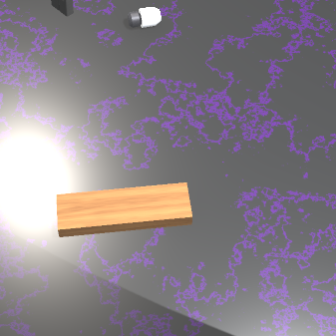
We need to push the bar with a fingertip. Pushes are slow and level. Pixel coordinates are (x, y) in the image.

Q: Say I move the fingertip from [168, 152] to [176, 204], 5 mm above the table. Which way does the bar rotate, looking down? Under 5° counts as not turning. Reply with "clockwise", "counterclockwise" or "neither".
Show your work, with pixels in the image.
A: In the image, it goes mostly down.
The center of mass is at [123, 209].
The push's line passes right of the center of mass.
Pushing down, right of the center of mass, turns it clockwise.
Answer: clockwise
